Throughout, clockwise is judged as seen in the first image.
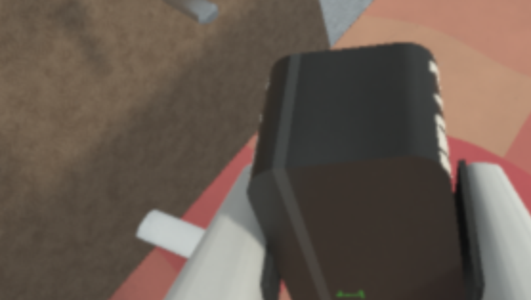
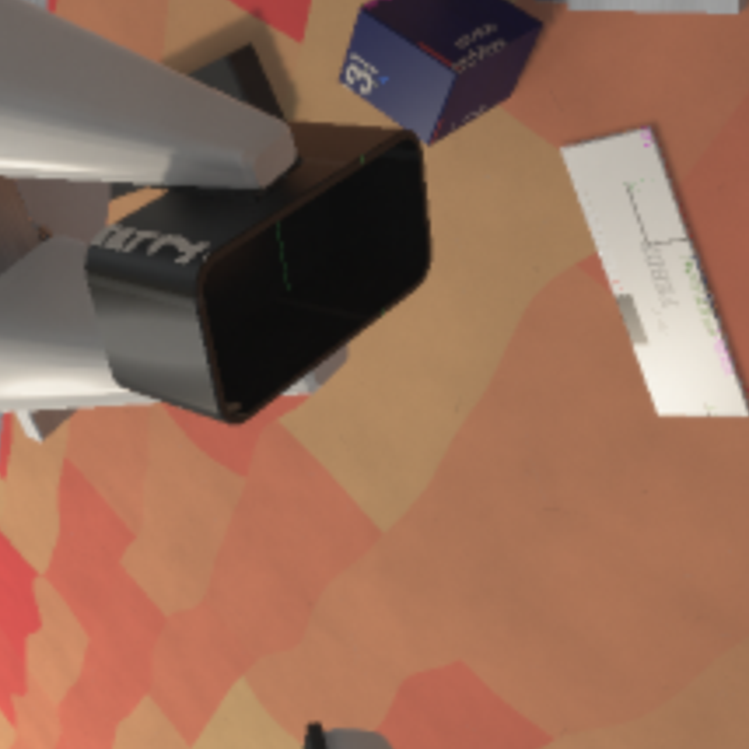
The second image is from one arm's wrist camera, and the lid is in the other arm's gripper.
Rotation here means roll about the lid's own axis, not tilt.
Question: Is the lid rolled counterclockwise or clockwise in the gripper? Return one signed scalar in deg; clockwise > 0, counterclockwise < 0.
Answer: -8
